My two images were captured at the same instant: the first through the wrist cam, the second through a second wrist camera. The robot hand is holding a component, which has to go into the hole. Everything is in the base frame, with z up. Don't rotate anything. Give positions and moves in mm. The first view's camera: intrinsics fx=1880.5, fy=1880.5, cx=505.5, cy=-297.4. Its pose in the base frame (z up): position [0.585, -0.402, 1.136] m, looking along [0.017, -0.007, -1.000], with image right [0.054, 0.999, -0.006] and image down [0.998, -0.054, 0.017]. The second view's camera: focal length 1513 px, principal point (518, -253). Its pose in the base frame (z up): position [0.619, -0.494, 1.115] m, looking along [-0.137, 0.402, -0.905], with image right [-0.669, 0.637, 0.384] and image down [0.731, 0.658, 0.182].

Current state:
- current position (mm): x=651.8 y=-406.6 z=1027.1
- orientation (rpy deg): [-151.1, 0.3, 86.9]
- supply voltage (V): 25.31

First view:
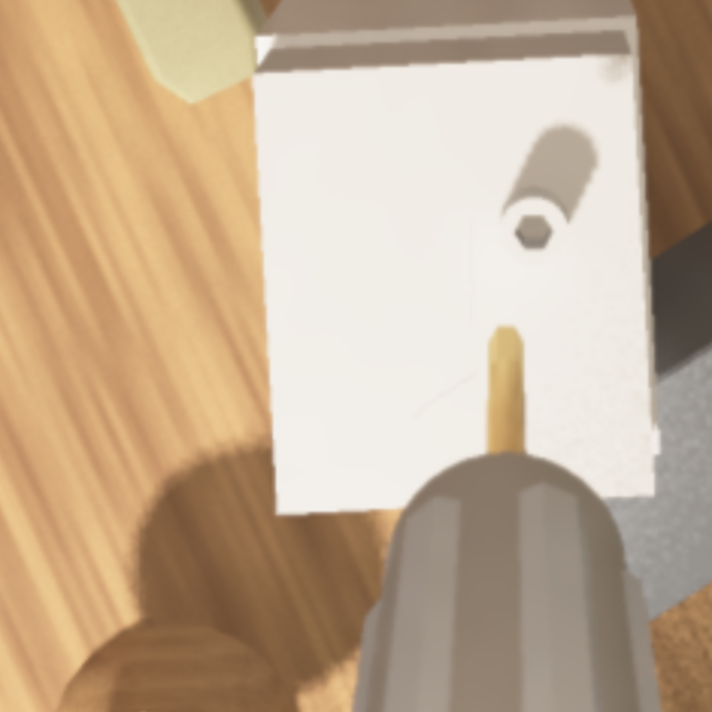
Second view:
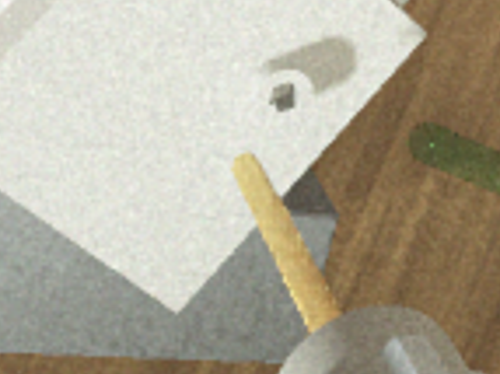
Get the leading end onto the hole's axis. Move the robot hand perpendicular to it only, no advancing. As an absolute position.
x=644.1 y=-403.2 z=1027.1
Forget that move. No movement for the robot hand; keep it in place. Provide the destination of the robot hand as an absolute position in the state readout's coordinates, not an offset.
x=651.8 y=-406.6 z=1027.1
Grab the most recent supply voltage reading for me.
25.31 V
